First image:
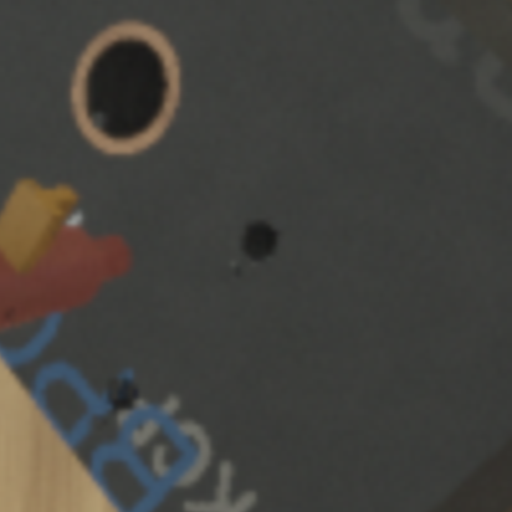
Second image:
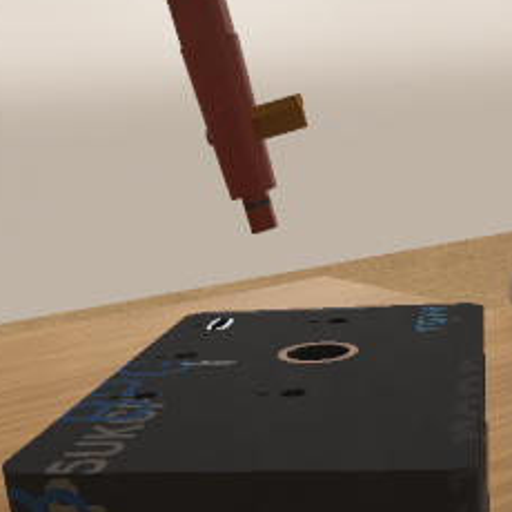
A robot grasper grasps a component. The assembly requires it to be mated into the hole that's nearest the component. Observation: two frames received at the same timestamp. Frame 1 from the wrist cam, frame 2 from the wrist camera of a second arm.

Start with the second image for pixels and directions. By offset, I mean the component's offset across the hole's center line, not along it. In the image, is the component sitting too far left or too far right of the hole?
Left
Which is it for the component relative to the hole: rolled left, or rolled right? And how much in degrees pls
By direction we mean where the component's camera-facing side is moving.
Can't tell exactly from this view: probably between 4° left and 29° right. I'd look again from closer, or from another side.
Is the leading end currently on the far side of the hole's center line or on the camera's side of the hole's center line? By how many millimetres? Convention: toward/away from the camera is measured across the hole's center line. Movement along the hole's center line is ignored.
0.4 mm to the camera's side
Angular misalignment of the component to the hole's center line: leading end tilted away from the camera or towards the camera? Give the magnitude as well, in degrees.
2° towards
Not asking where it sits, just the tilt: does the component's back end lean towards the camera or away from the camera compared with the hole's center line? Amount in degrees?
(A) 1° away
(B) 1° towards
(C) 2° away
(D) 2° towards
C
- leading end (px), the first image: (116, 256)
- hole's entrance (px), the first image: (259, 240)
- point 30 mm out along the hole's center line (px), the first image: (109, 234)
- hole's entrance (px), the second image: (293, 393)
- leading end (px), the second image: (265, 230)
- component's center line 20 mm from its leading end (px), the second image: (227, 102)
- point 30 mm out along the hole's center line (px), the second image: (277, 212)
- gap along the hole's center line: 27.5 mm
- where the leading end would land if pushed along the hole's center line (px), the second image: (279, 394)
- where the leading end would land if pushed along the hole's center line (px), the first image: (252, 258)
